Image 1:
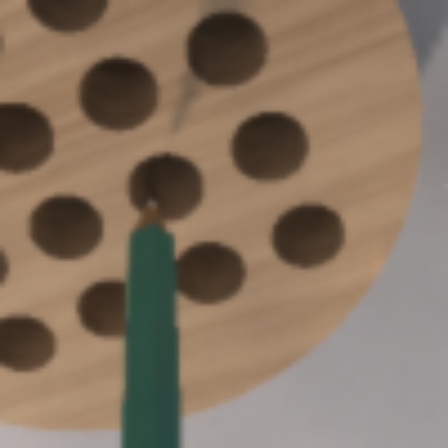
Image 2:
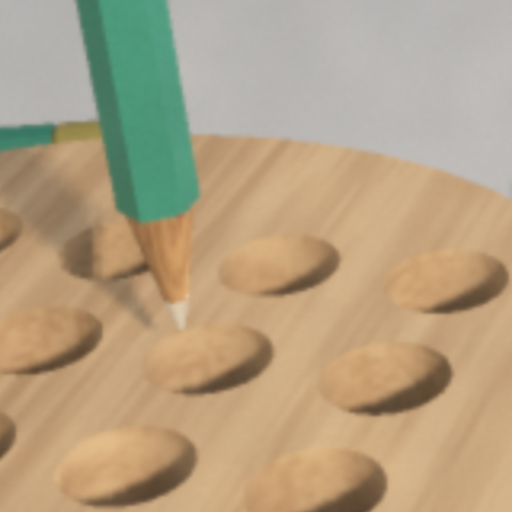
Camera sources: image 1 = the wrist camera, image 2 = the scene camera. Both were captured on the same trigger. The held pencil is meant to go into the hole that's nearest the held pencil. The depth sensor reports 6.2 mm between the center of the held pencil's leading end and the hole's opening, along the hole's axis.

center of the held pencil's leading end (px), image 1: [150, 202]
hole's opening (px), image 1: [165, 188]
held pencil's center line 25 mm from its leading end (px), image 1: [150, 266]
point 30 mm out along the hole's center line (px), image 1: [168, 264]
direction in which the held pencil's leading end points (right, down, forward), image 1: [0.00, -0.54, 0.84]
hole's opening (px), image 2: [208, 358]
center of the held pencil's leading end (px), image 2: [181, 327]
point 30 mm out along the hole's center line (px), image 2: [171, 142]
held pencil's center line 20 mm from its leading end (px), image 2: [154, 181]
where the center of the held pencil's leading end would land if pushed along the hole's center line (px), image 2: [188, 369]
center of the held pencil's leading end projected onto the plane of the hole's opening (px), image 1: [150, 188]
